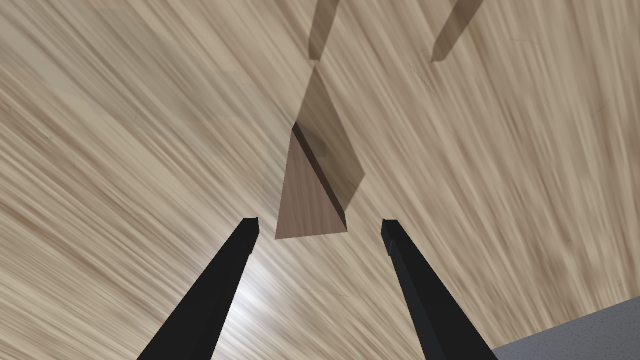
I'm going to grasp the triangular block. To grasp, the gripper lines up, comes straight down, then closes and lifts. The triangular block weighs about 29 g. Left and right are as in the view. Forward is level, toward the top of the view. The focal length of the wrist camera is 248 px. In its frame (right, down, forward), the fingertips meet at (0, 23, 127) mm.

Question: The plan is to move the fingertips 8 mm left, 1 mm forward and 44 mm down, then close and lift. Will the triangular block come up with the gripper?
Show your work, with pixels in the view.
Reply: Open fingertips: (262, 184) and (356, 186)
Their height above the table: 16 mm
Way in: clear.
The fingers overlap it by 9 mm from their tips.
Width at the pads: 30 mm
Once gripped, the pads press on it about 20° from head-on.
Weight: about 29 g
Center of mass: (306, 195), 10 mm horizontally from the middle of where it's gripped
The pads can hold that.
Answer: Yes

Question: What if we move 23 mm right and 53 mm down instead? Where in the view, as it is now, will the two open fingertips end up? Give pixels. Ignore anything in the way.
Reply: (309, 181) and (398, 182)

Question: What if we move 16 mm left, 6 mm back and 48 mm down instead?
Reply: (252, 191) and (342, 192)

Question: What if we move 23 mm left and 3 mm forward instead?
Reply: (214, 219) and (337, 221)

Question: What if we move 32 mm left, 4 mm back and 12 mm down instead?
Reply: (207, 217) and (319, 218)

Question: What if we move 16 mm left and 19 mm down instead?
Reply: (238, 205) and (346, 206)

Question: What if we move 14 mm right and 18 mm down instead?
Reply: (290, 206) and (399, 207)

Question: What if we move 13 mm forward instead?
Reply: (256, 203) and (384, 204)
